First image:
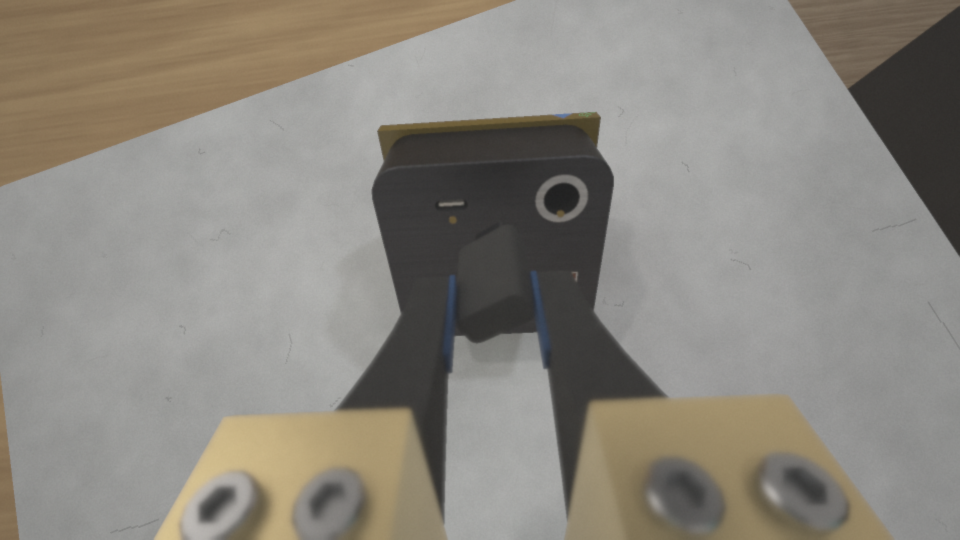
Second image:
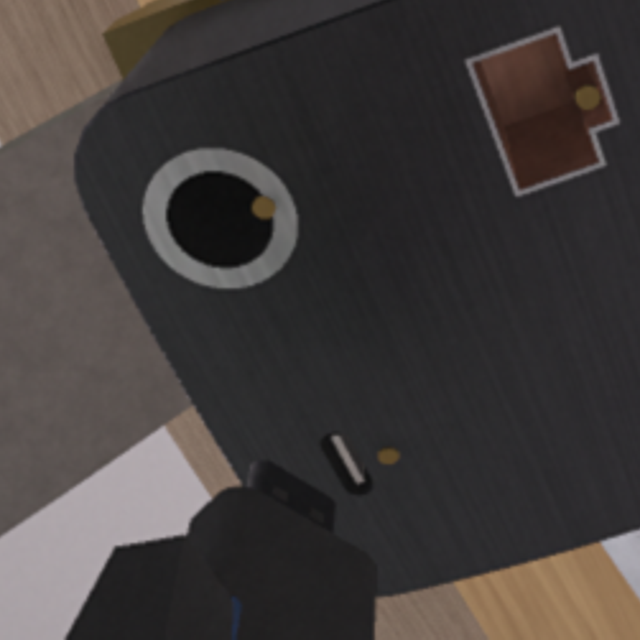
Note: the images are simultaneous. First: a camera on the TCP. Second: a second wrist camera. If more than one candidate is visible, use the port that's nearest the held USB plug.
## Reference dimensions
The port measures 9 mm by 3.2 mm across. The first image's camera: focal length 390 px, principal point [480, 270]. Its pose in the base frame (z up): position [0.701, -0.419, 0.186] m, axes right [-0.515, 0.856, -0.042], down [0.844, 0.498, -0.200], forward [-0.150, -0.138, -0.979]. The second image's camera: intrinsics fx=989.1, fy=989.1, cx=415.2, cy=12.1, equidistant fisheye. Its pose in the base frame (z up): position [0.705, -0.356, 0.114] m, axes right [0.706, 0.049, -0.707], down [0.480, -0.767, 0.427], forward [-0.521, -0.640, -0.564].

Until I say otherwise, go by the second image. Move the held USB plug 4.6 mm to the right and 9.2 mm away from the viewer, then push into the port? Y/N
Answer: No. Turn the held USB plug 29.8° clockwise, as seen from its rear end. Then make that move, and push it straight in.
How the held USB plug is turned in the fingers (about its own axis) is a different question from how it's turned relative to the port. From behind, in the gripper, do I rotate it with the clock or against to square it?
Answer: with
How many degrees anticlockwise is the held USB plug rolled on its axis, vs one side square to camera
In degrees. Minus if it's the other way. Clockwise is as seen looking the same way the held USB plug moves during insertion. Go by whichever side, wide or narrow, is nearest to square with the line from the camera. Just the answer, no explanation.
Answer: -29.8
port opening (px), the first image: [451, 205]
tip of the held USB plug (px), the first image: [490, 231]
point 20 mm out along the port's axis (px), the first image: [446, 246]
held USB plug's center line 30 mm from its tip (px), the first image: [494, 319]
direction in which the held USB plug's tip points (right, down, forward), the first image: [0.00, -0.61, 0.80]
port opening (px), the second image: [347, 464]
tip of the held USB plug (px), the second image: [293, 486]
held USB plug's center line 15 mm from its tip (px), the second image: [273, 619]
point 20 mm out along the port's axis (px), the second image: [334, 614]
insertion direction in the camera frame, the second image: [0.00, -0.26, 0.96]
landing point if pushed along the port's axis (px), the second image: [308, 389]
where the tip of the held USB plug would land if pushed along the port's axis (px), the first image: [489, 204]
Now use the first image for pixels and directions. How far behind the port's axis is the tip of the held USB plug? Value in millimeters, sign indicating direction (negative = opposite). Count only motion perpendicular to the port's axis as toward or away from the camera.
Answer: -0.8
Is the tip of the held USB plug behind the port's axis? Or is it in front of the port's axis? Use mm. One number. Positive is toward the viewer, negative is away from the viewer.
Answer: 0.8
